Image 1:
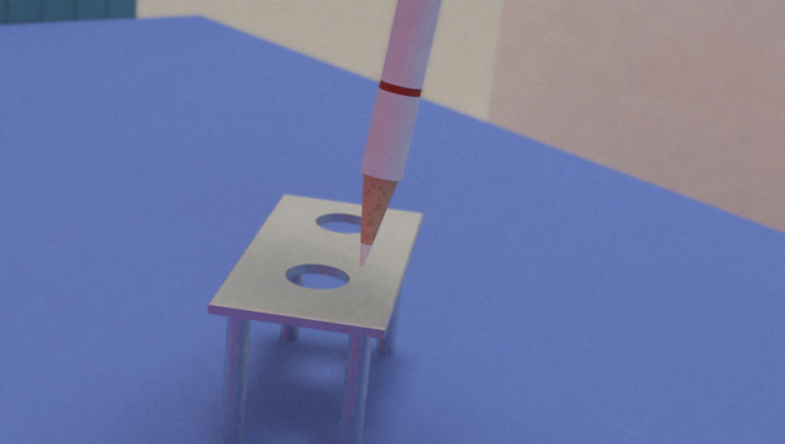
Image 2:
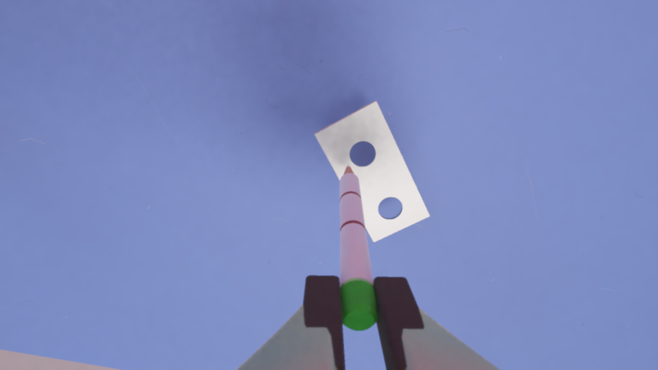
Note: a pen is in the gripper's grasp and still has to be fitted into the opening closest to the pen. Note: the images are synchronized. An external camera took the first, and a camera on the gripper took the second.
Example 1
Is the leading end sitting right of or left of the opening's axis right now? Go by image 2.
left
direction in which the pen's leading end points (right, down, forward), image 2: [0.03, -0.45, 0.89]
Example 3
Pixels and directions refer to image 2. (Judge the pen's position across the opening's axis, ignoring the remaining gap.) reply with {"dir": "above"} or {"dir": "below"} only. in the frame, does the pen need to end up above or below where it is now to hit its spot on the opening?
{"dir": "above"}
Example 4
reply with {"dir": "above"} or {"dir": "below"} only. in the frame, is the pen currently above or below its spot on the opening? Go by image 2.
{"dir": "below"}
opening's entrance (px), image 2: [362, 154]
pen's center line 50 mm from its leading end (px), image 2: [351, 214]
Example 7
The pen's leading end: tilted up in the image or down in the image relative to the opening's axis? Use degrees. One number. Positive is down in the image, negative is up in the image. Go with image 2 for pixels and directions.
-8
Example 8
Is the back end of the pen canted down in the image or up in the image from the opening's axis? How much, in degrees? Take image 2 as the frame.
down, 8 degrees
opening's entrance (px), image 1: [317, 276]
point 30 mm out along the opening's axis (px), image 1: [328, 147]
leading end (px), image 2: [348, 164]
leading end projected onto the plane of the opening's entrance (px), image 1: [359, 281]
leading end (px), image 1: [361, 265]
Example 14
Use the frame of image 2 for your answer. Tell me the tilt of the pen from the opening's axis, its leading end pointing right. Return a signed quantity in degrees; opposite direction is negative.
2
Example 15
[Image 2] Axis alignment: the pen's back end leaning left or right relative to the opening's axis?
left
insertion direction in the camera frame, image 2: [-0.01, -0.31, 0.95]
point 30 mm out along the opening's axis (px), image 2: [370, 168]
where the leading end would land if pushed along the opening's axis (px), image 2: [347, 163]
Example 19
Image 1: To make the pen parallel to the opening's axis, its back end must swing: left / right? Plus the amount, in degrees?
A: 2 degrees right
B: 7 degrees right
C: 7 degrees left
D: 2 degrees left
C
